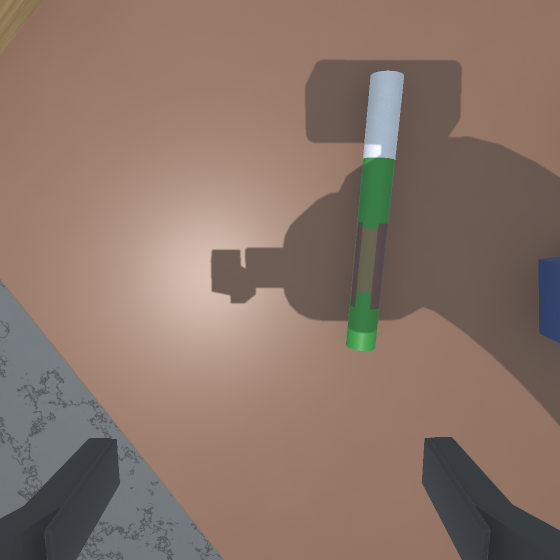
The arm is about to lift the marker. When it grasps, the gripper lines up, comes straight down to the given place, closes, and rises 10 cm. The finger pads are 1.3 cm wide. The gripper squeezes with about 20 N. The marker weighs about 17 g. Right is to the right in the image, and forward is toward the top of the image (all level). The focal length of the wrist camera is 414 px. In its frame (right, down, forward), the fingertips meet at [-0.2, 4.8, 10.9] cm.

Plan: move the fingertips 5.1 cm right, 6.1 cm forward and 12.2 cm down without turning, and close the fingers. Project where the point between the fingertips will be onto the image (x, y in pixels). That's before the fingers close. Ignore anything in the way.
[370, 217]

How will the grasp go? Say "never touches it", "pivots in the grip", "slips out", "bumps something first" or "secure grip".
secure grip
